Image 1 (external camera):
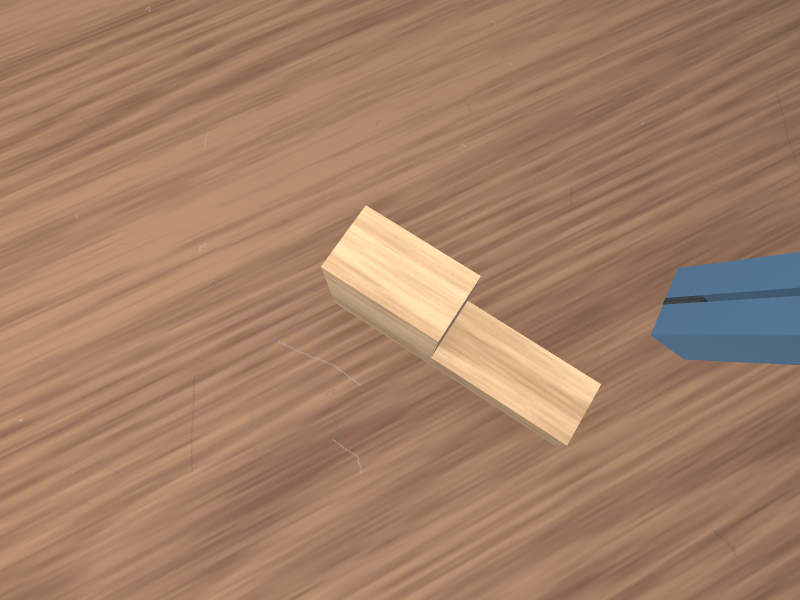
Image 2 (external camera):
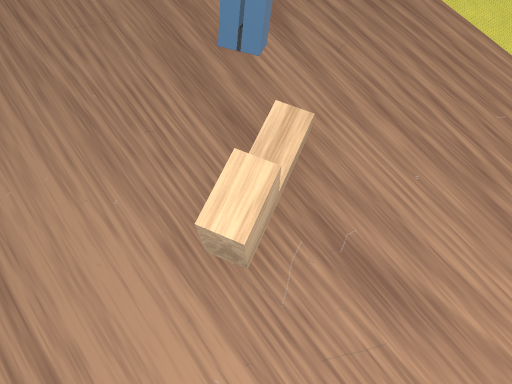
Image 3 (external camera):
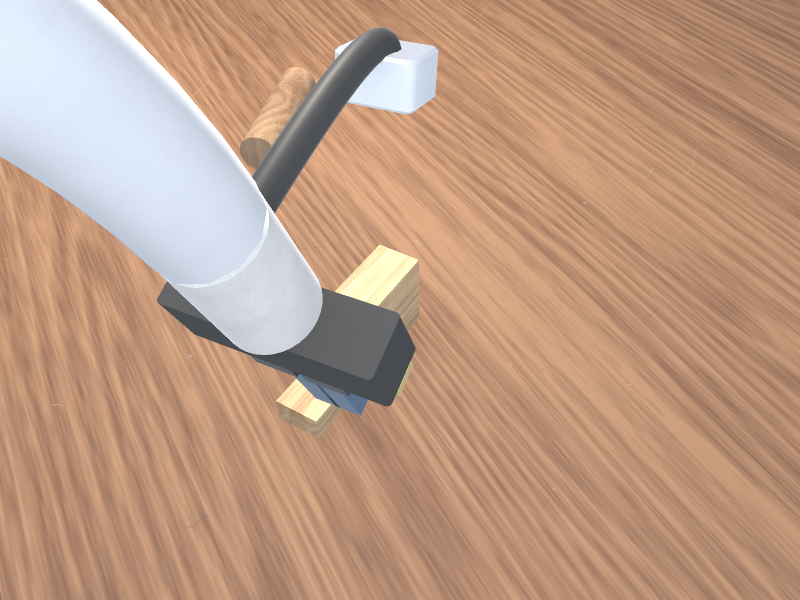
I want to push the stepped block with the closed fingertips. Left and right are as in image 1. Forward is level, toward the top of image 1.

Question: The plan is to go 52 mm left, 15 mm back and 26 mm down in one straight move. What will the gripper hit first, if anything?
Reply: Nothing
